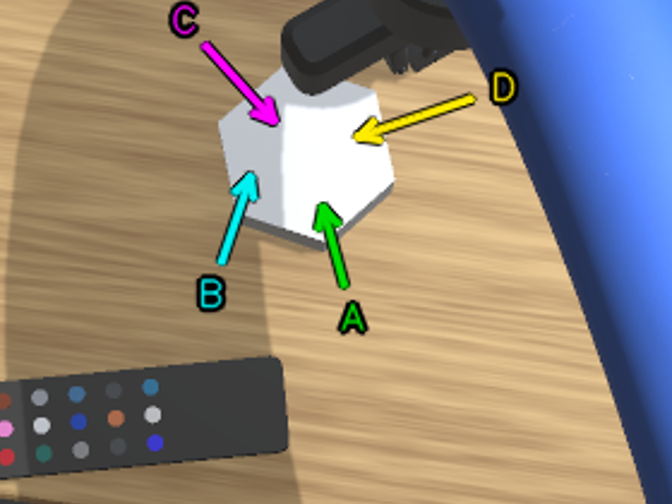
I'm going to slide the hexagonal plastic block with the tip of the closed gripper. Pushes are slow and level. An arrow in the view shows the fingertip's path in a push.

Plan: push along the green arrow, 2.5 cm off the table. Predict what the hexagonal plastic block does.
It slides along with almost no turn.
